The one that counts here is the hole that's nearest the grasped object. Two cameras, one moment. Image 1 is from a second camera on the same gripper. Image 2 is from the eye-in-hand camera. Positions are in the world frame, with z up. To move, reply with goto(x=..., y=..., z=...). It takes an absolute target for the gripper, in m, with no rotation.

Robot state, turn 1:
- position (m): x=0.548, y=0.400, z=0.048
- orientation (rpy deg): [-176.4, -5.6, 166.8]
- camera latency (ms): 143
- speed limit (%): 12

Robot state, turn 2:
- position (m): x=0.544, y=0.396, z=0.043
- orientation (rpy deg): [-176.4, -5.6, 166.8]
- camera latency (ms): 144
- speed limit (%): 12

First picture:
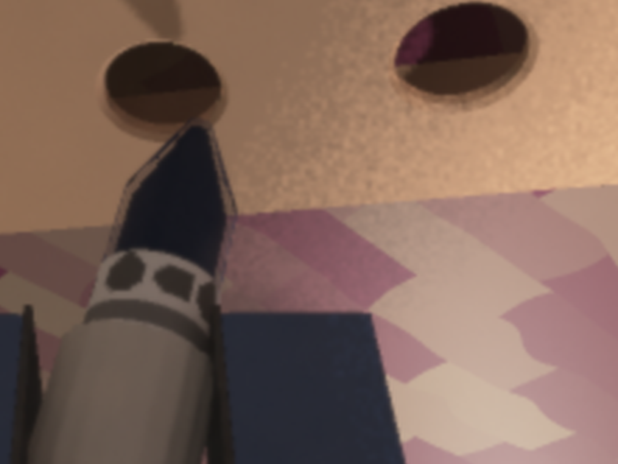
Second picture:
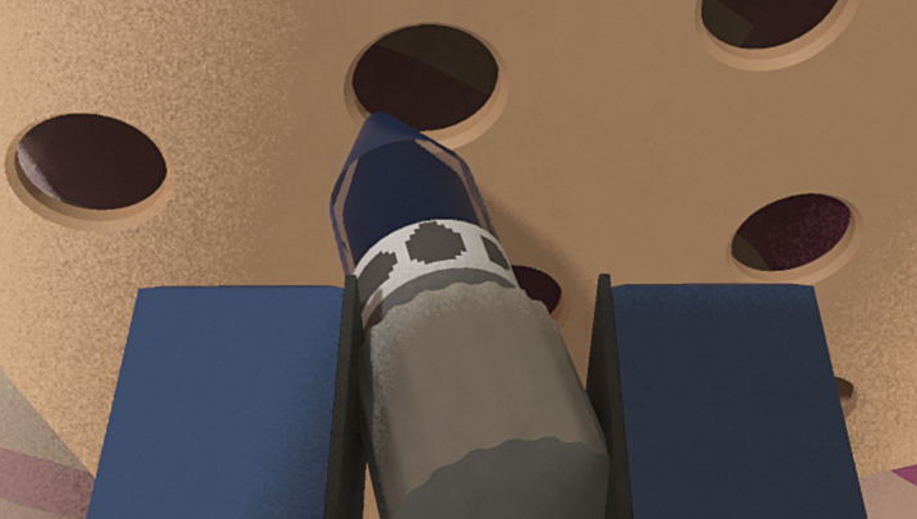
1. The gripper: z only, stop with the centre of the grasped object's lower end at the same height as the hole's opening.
goto(x=0.544, y=0.396, z=0.039)
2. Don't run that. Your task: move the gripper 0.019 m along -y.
goto(x=0.544, y=0.377, z=0.043)
